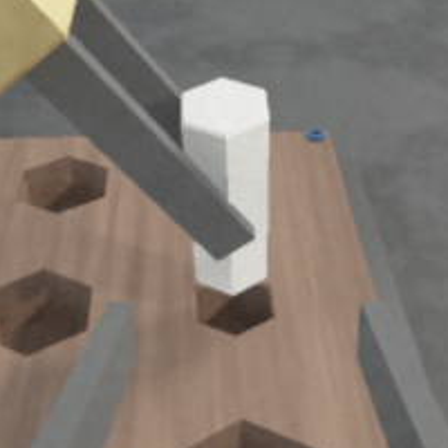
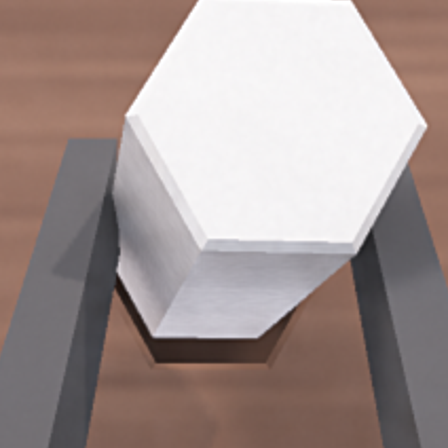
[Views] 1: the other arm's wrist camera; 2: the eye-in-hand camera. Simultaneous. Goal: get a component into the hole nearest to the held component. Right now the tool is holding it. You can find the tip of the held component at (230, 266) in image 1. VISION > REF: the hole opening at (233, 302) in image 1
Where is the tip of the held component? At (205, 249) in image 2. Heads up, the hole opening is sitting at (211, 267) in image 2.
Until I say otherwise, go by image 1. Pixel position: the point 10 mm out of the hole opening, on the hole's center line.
(233, 275)
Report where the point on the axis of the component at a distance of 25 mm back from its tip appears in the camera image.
(227, 195)
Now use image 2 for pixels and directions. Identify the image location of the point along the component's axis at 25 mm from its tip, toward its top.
(234, 197)
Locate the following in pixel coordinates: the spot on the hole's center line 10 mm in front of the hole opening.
(209, 248)
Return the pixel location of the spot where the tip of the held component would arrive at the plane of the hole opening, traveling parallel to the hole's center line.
(207, 274)
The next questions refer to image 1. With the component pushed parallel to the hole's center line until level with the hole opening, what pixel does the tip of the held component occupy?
(230, 301)
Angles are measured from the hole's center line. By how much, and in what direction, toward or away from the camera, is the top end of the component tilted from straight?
6.9° toward the camera
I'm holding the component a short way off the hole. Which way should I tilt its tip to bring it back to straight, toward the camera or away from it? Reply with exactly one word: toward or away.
toward
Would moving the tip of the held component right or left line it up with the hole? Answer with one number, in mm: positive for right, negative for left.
0.7
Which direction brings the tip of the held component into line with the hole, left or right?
right
